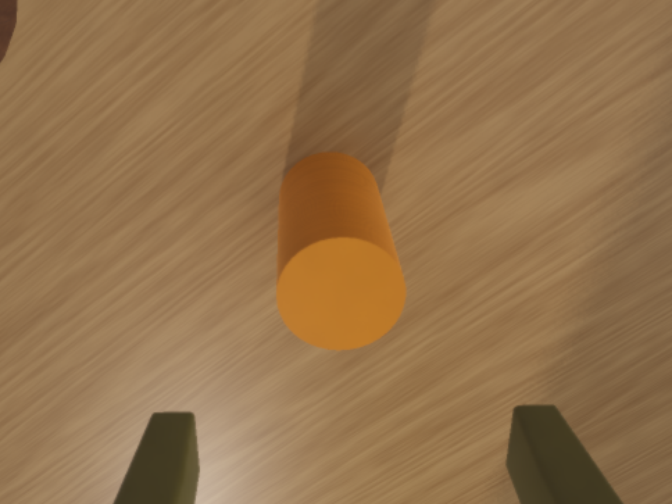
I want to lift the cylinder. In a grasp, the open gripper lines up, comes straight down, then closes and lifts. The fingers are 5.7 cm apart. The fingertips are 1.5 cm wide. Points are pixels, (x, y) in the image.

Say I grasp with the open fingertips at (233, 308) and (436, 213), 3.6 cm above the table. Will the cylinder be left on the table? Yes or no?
No
